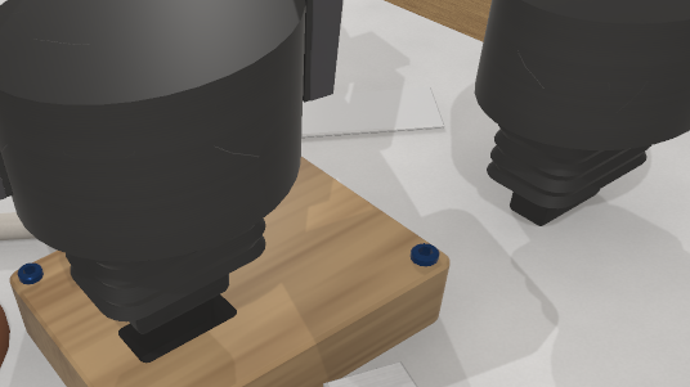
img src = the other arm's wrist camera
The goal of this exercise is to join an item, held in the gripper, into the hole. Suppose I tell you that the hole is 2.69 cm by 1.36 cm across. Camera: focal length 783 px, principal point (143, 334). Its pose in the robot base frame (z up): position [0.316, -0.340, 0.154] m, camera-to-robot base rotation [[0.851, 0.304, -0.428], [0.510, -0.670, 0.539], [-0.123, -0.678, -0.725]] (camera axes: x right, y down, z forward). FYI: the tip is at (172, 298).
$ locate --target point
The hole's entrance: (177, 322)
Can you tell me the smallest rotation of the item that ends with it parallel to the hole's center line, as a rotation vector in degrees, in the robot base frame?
[0, 0, 0]
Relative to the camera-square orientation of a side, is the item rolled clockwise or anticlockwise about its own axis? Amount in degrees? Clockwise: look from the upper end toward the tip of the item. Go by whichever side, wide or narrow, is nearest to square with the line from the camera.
28 degrees anticlockwise
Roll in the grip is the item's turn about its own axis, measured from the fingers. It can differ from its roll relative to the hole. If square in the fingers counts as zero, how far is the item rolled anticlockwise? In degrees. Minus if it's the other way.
11
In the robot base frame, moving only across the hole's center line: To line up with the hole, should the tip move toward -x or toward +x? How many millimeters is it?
1 mm +x
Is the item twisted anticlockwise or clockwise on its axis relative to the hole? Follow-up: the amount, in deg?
0 degrees
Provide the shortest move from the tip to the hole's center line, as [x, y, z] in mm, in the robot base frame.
[0.6, -0.3, 0.0]
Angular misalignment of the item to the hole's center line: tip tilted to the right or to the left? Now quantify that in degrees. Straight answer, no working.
0 degrees
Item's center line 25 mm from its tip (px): (161, 213)
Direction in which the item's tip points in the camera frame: [0.12, 0.68, 0.73]
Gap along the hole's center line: 7 mm
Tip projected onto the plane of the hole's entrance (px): (175, 320)
